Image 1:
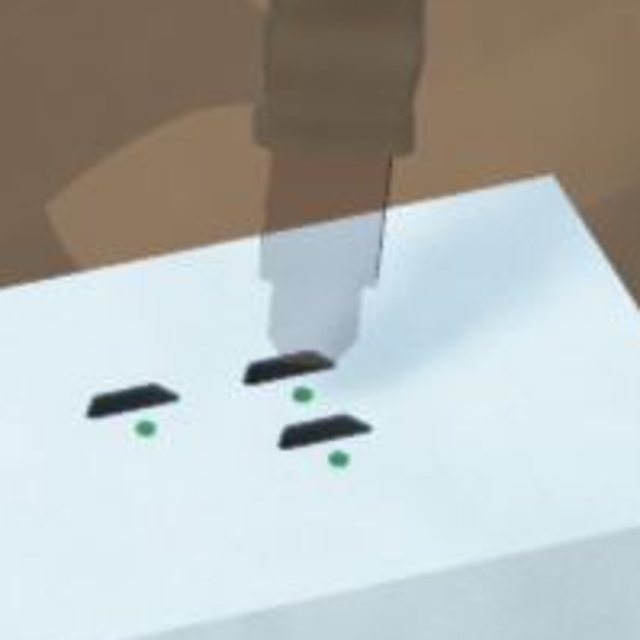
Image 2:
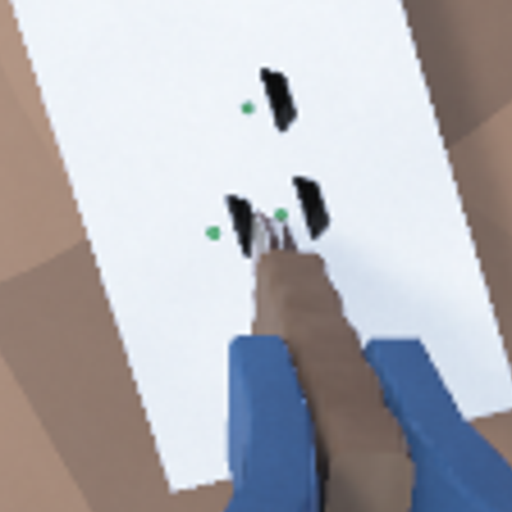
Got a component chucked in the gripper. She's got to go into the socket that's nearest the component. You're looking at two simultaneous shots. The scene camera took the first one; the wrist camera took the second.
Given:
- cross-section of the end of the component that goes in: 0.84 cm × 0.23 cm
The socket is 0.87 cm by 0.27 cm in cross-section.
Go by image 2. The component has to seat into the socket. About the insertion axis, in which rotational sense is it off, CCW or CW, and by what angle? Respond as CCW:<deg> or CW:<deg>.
CW:21
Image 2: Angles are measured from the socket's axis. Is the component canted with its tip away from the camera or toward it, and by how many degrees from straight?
Tip toward the camera, 3°
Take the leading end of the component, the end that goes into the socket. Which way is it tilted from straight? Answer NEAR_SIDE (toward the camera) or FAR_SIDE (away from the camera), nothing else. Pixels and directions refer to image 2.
NEAR_SIDE
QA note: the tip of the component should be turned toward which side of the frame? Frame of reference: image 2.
Right
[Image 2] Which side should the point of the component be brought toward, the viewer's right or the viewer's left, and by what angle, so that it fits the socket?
The viewer's right, 5°
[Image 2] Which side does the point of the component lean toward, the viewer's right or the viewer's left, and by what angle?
The viewer's left, 5°
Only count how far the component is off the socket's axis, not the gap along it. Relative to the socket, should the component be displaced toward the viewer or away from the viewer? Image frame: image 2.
Away from the viewer
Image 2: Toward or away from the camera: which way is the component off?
Toward the camera
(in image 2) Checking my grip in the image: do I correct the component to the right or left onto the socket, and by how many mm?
Left, 2 mm
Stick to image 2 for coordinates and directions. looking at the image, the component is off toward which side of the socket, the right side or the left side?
the right side
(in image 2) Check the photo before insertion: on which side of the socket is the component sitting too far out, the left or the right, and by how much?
The right, 2 mm
